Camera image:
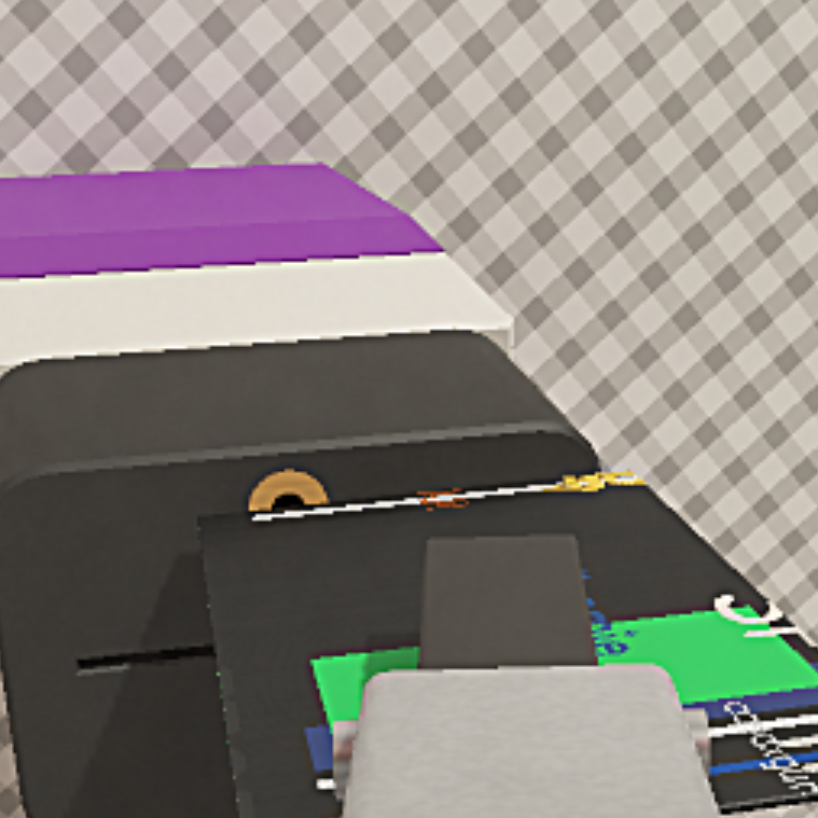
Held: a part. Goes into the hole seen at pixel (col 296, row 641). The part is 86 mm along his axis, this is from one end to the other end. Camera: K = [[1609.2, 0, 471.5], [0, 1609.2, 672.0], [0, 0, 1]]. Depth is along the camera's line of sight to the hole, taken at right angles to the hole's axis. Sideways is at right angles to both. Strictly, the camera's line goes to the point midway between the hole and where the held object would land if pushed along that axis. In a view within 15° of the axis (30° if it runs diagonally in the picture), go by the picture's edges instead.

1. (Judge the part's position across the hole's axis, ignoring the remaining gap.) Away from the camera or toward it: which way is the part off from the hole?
toward

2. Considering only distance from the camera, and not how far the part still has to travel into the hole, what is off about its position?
It is too close to the camera

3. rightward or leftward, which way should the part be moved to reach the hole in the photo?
leftward

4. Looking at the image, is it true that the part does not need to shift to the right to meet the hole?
Yes

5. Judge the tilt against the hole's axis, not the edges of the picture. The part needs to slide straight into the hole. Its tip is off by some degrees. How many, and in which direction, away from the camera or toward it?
5 degrees, away from the camera.

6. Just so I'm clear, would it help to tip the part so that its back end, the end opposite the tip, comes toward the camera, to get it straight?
No

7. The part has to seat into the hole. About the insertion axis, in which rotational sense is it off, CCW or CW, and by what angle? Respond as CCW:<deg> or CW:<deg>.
CCW:2
